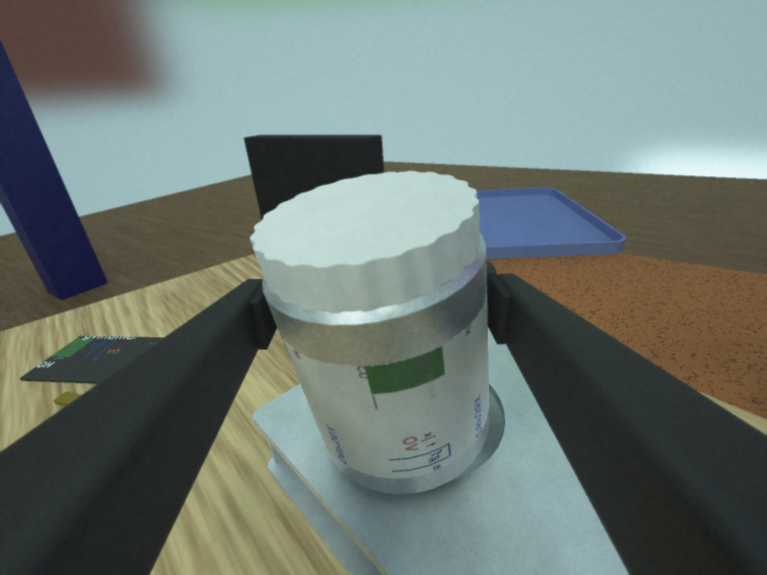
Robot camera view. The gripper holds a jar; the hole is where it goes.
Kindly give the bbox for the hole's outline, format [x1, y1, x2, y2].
[331, 355, 504, 484]
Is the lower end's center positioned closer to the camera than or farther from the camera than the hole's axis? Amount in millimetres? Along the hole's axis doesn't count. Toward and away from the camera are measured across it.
8.2 mm closer
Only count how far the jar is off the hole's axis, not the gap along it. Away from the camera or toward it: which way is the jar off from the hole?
toward
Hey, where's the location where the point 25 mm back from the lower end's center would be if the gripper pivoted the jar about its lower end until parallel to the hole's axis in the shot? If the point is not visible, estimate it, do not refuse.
(402, 364)
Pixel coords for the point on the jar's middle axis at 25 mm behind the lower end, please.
(395, 369)
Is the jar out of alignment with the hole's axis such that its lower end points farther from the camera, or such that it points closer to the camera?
farther
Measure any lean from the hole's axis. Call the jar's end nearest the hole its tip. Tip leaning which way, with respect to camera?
Away from the camera.
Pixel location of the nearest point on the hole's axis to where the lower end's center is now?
(416, 399)
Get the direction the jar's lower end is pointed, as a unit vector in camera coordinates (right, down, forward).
[0.16, 0.83, 0.54]
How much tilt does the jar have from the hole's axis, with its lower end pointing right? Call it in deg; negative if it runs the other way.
+5.3
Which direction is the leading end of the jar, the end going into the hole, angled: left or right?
right
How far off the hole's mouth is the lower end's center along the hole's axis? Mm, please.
4.3 mm
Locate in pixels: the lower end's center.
(404, 415)
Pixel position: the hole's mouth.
(416, 407)
